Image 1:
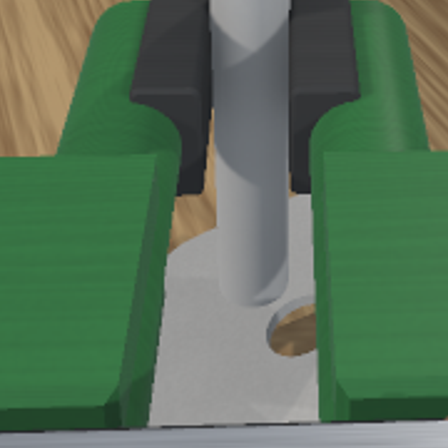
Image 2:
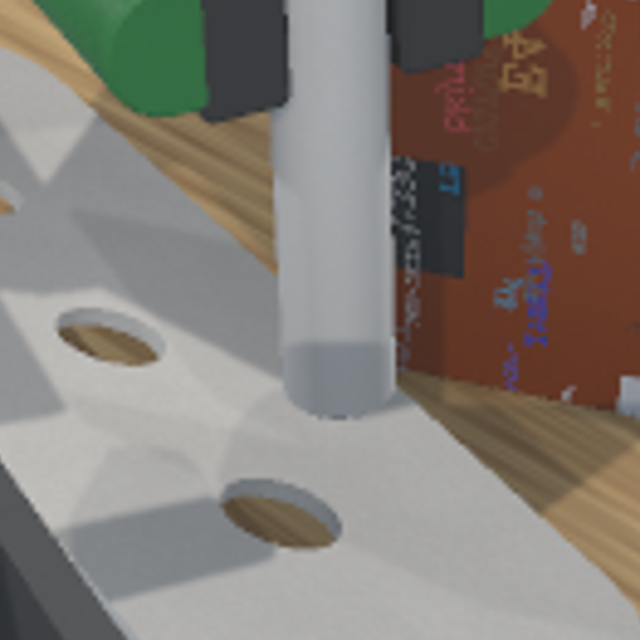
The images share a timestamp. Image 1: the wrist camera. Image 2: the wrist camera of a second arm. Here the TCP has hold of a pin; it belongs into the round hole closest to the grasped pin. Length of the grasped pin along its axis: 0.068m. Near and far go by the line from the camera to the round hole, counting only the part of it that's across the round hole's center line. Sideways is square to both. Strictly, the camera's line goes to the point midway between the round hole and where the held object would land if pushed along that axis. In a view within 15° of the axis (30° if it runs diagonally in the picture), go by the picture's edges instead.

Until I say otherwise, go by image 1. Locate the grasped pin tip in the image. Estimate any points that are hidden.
[253, 284]
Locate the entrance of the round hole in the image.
[301, 324]
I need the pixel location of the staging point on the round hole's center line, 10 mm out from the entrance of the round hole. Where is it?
[279, 276]
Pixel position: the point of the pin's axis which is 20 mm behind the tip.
[252, 172]
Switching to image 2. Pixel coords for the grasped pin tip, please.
[339, 391]
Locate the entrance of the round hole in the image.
[280, 513]
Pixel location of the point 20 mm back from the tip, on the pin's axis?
[332, 195]
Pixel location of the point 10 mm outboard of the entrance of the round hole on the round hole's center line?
[311, 416]
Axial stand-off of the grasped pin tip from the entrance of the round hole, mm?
11.5 mm
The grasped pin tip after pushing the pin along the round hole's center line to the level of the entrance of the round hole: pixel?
[305, 501]
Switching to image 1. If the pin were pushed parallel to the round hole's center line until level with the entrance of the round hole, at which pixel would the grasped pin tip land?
[280, 340]
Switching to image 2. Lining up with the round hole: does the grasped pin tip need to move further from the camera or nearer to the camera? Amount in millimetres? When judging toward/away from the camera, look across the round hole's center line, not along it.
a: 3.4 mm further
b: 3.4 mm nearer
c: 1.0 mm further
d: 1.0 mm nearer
b
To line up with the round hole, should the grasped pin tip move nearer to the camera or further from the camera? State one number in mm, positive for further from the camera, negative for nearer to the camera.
-3.4
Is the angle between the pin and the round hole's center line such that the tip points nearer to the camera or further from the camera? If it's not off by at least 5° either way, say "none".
further
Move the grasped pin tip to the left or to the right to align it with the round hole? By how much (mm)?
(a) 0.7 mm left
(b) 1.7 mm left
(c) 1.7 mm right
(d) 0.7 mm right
b
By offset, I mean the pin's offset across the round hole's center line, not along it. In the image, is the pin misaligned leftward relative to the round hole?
No
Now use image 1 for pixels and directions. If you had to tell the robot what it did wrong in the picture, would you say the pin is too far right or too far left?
I'd say it's too far left.
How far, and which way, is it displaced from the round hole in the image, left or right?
3.8 mm left
